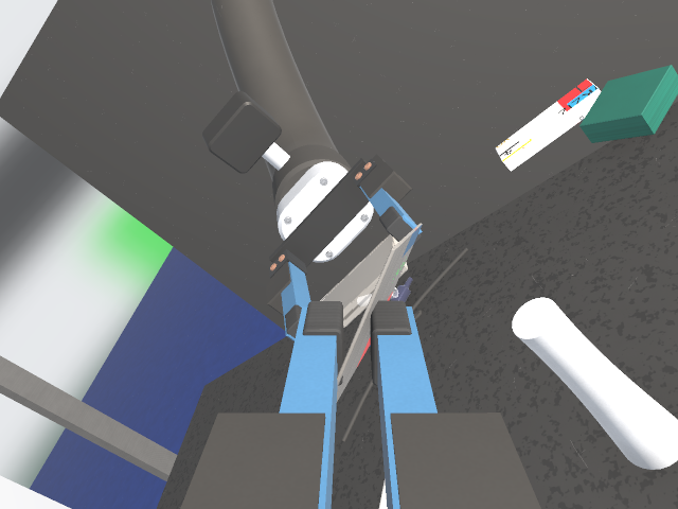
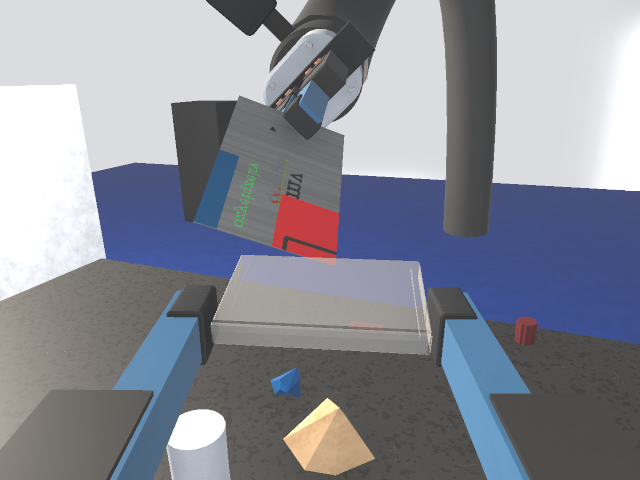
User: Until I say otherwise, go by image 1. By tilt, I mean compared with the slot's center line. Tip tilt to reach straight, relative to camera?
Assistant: 13° toward the camera.

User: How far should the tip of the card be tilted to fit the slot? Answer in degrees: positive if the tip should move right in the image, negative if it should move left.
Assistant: -10°

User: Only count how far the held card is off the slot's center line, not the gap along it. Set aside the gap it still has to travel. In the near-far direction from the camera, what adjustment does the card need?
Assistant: Move it farther from the camera.

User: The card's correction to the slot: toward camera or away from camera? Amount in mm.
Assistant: Away from camera, 15 mm.

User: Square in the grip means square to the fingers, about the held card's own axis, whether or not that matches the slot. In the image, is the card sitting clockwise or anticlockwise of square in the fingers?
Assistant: clockwise

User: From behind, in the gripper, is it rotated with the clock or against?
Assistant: with

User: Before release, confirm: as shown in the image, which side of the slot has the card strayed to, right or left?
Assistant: Right

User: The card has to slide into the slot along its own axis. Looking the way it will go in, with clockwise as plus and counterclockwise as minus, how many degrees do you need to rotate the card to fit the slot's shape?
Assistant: +23°

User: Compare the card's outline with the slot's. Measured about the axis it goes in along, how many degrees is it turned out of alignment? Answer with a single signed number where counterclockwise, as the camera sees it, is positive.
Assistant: +23 degrees

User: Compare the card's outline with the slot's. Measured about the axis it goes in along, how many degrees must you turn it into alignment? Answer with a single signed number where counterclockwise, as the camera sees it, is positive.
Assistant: -23 degrees
